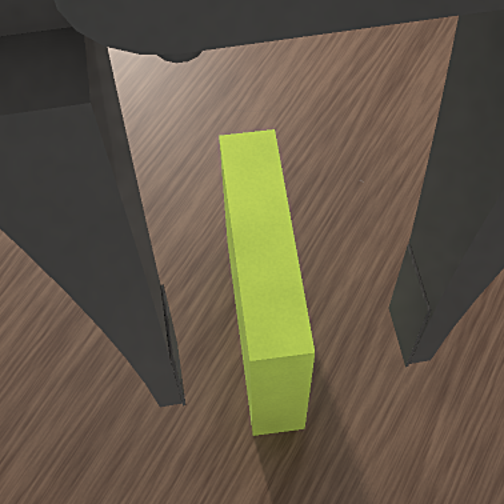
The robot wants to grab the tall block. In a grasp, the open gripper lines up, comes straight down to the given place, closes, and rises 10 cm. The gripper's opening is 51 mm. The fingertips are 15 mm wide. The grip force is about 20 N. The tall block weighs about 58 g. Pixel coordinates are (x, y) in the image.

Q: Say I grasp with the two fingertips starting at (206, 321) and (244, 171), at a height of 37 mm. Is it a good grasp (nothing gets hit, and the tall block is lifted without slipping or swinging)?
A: No.
